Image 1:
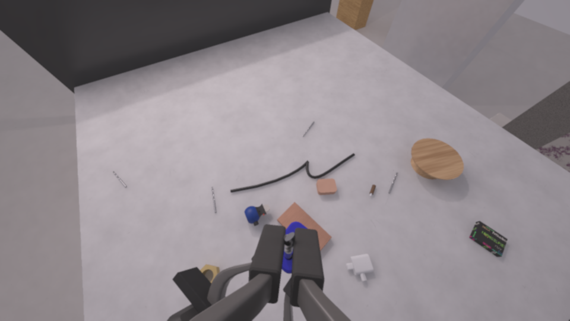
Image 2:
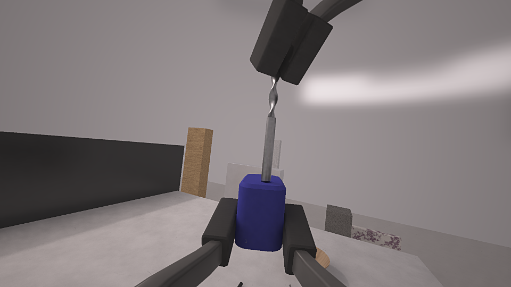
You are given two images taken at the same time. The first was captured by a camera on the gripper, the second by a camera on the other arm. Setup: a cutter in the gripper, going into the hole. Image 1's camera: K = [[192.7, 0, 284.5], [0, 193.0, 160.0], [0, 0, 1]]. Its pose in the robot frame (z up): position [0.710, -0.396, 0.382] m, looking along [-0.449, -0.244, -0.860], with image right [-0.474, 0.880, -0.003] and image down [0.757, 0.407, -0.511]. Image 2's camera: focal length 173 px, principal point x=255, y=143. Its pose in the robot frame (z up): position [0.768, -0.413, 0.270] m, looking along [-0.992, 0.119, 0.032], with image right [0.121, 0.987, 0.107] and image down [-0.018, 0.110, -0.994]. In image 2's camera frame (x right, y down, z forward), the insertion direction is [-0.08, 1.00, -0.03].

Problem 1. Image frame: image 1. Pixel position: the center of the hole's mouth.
x=289, y=255
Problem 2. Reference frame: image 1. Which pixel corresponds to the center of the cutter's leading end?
x=288, y=255
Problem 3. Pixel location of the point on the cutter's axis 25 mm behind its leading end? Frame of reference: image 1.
x=288, y=249
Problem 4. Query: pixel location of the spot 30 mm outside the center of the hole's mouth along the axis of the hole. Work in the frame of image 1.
x=288, y=248
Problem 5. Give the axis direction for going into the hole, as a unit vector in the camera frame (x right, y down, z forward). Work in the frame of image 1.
[0.03, 0.52, 0.85]
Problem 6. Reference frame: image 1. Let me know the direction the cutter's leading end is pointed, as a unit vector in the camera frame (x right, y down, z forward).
[0.00, 0.52, 0.85]
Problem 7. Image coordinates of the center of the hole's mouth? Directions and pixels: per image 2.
x=267, y=181
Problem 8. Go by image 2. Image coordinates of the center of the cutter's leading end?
x=265, y=181
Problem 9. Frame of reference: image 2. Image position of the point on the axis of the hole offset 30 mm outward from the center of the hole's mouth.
x=272, y=106
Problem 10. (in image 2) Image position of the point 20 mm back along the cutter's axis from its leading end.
x=270, y=131
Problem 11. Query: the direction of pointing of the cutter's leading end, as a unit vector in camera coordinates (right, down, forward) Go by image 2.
[-0.10, 0.99, -0.04]
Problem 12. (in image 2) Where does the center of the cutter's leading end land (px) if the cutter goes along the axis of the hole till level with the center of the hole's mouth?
x=265, y=181
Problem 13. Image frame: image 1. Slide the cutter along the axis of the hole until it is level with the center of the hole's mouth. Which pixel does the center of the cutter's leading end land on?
x=288, y=255
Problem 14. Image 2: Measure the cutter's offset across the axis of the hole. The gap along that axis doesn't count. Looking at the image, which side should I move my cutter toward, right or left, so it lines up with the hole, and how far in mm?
Right, 1 mm
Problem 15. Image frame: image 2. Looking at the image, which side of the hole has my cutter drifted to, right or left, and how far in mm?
Left, 1 mm
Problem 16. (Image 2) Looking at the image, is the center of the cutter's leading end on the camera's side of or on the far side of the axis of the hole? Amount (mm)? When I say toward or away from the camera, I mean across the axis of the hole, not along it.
0 mm
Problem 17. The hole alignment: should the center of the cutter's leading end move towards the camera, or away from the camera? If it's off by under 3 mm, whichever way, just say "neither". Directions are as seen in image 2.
neither
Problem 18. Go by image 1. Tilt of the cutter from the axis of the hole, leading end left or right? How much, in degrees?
1.4 degrees left
